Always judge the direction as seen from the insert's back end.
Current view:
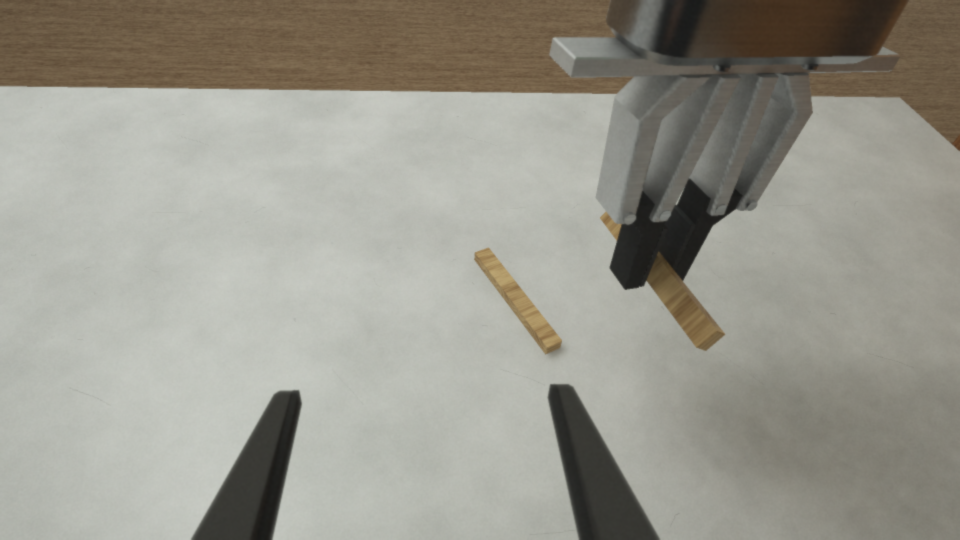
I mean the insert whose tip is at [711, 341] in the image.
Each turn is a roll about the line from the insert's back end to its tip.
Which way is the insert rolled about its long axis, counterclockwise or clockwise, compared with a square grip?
Counterclockwise
